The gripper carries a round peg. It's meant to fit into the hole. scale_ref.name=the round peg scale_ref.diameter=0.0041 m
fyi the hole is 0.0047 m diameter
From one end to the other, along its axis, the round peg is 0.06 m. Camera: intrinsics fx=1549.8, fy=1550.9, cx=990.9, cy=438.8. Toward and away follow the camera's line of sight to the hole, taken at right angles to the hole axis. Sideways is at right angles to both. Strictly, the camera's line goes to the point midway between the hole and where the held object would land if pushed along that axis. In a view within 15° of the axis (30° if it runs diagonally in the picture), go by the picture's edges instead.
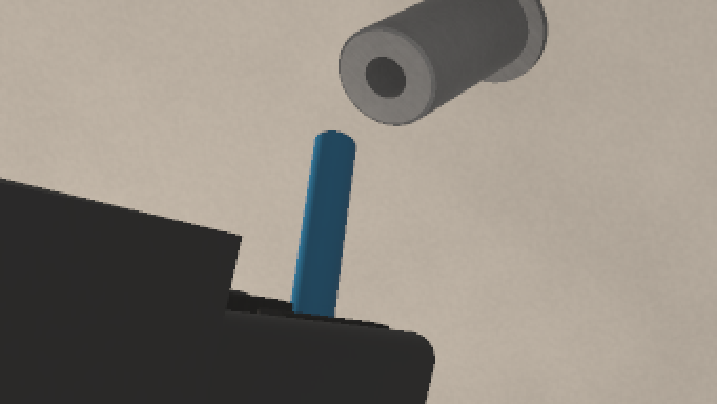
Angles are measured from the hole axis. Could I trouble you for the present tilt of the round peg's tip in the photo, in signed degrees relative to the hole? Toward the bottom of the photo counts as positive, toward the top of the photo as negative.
-32°

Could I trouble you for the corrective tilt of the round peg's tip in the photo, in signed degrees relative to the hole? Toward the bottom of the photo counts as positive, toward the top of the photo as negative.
+32°

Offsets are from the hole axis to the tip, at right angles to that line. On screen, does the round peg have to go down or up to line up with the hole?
Up
